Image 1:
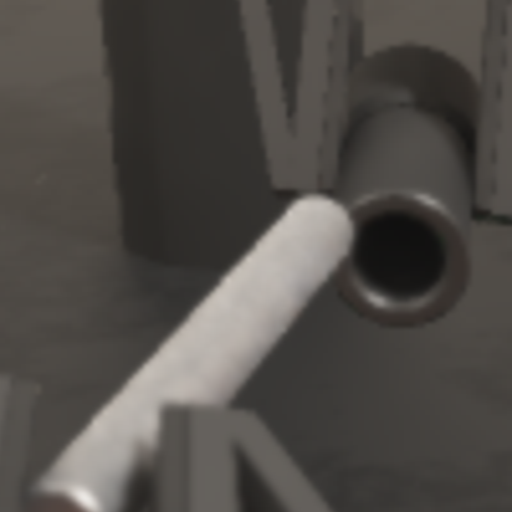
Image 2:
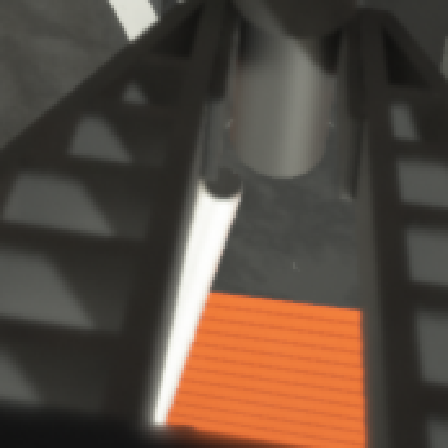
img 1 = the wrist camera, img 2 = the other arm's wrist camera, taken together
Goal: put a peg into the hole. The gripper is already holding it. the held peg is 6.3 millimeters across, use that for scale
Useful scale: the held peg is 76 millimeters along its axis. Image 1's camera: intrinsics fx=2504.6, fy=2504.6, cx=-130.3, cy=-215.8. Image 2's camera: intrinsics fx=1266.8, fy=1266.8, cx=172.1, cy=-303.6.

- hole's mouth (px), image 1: (398, 260)
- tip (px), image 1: (318, 230)
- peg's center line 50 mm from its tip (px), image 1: (169, 404)
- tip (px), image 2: (221, 182)
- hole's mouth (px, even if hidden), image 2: (277, 138)
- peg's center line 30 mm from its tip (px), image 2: (179, 314)
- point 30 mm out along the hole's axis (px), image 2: (263, 270)
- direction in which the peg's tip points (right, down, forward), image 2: [0.19, -0.85, -0.49]
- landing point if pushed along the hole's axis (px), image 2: (223, 155)
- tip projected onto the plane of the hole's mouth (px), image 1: (322, 209)
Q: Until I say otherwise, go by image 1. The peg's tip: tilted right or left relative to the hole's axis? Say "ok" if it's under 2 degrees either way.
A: right
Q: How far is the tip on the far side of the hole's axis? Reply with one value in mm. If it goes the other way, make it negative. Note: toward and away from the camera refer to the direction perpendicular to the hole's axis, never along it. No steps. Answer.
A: -3.6
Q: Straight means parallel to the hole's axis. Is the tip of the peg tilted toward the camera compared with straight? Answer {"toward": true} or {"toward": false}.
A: {"toward": false}
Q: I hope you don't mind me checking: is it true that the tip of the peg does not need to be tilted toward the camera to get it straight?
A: No
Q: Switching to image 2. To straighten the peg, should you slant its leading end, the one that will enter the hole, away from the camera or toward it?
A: toward
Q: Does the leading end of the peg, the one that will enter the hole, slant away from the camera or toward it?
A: away
